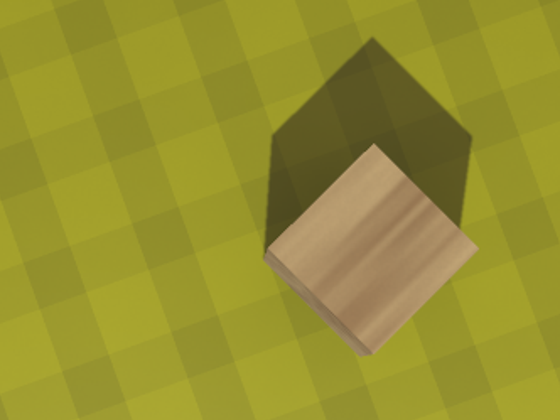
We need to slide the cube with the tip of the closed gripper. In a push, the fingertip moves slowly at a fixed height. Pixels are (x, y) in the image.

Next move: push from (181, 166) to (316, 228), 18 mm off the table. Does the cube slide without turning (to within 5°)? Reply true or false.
true

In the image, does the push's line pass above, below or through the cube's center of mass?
Through it

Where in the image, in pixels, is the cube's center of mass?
(366, 254)

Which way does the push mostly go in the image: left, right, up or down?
right
